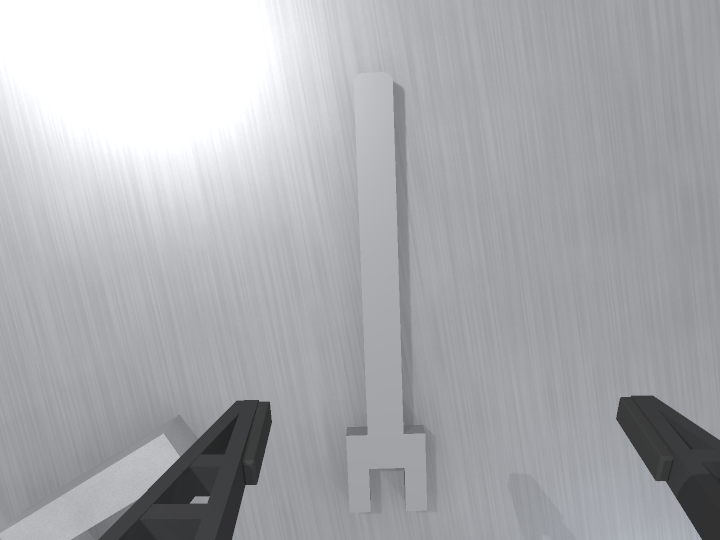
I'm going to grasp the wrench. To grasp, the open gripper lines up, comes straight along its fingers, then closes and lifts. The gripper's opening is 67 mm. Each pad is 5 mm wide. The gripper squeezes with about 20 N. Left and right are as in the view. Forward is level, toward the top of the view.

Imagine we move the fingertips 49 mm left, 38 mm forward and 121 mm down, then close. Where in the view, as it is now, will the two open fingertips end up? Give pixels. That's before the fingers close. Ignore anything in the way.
(198, 202) and (366, 199)

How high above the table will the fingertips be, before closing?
7 mm

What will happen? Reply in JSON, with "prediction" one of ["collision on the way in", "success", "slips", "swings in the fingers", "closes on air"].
{"prediction": "collision on the way in"}
